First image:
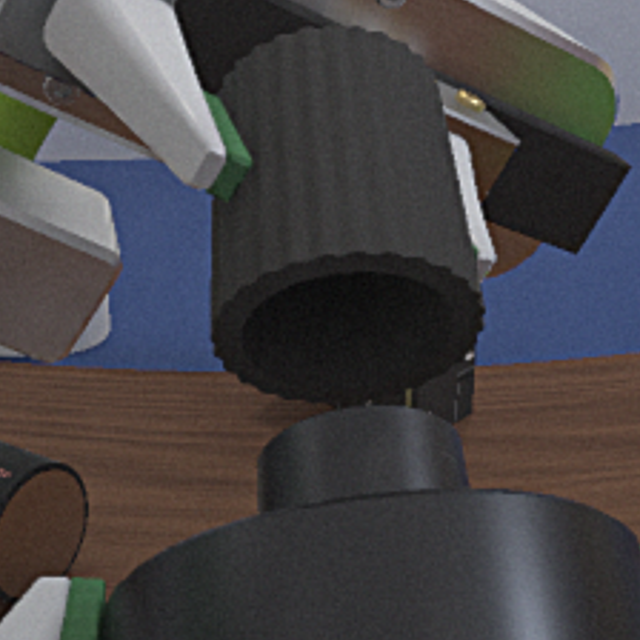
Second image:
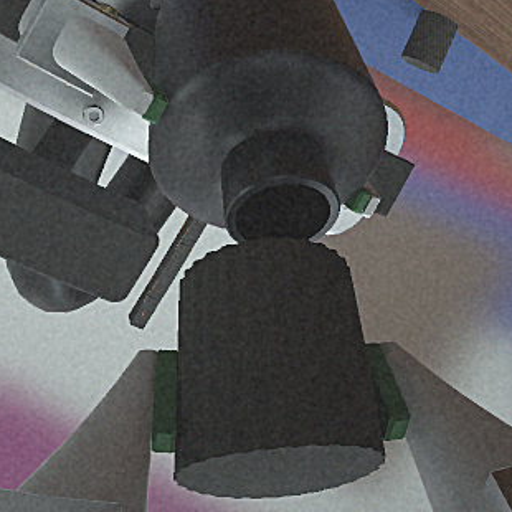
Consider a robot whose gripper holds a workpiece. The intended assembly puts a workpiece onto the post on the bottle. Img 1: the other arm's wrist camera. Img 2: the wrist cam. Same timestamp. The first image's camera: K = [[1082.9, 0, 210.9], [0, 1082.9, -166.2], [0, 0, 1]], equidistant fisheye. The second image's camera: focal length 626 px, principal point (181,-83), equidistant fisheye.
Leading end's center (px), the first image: (348,335)
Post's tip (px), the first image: (359,458)
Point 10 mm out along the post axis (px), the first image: (348,364)
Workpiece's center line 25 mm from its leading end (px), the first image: (329,129)
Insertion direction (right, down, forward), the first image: [0.00, 0.42, -0.91]
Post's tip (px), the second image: (283,217)
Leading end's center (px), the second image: (265,286)
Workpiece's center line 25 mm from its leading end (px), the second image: (278,456)
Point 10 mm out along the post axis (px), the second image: (293,270)
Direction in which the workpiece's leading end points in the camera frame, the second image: [0.02, -0.40, 0.92]
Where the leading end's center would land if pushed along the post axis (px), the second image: (258,237)
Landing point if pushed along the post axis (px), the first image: (359,424)

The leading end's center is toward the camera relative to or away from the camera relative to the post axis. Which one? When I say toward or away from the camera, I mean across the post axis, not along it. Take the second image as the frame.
Away

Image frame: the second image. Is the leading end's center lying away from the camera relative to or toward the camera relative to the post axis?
Away

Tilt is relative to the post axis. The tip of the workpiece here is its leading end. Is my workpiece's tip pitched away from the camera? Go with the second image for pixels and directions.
No.

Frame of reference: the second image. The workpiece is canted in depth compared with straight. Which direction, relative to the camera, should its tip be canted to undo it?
Away from the camera

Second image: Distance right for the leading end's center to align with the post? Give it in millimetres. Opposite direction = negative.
+4.0

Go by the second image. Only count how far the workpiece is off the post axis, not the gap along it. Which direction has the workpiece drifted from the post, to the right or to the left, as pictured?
It has drifted to the left.
